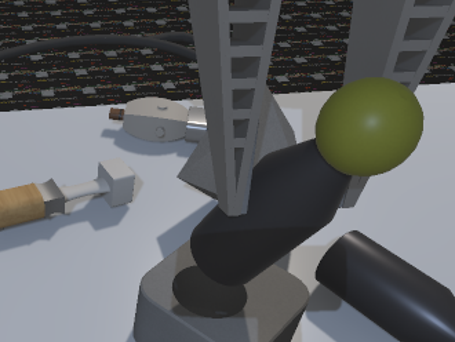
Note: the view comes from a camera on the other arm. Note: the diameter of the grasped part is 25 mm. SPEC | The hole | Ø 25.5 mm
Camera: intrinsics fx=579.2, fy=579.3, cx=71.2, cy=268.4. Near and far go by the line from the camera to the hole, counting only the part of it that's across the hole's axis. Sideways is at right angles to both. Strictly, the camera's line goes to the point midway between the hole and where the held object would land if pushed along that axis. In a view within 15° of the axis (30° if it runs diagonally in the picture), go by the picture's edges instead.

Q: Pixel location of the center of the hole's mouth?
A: (209, 290)
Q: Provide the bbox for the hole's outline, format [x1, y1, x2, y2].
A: [172, 265, 247, 318]
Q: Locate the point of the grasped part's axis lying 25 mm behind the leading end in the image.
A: (268, 213)
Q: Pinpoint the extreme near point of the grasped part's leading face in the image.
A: (212, 279)
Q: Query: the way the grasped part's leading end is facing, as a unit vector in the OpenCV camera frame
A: [-0.29, 0.42, 0.86]
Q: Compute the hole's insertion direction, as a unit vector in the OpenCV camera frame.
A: [-0.03, 0.72, 0.69]
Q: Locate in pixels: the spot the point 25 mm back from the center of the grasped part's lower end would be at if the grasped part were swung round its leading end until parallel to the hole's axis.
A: (241, 189)
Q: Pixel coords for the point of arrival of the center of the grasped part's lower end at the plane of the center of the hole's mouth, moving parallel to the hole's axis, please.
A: (214, 284)
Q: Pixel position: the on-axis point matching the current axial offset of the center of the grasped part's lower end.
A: (218, 258)
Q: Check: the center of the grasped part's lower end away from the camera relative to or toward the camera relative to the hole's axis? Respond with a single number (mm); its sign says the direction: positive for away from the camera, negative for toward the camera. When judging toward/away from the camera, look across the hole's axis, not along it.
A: 3.7
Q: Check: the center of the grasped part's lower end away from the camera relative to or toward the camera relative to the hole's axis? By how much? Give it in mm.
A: 3.7 mm away
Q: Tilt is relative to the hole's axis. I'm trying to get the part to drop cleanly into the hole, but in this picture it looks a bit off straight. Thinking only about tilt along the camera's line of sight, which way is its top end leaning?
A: Toward the camera
